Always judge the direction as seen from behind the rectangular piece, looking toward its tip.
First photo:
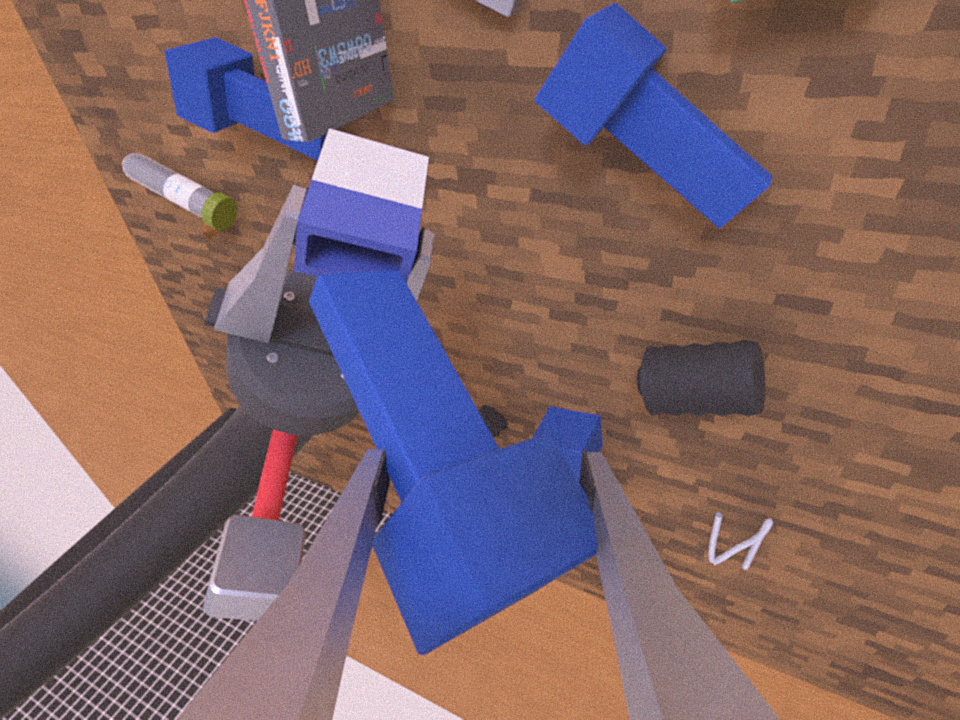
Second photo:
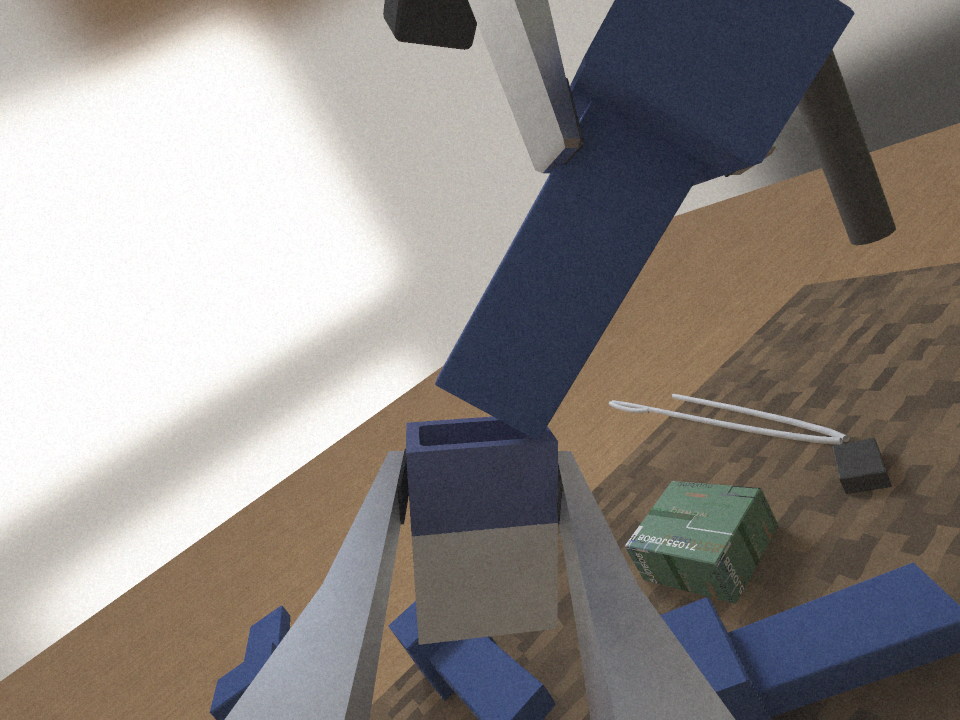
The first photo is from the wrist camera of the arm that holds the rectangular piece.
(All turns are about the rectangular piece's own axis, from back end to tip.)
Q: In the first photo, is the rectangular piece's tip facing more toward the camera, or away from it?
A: Away
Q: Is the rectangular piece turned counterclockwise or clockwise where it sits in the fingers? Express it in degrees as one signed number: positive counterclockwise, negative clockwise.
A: -29.4
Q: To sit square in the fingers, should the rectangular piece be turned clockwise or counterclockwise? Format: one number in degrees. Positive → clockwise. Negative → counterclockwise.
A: -29.4
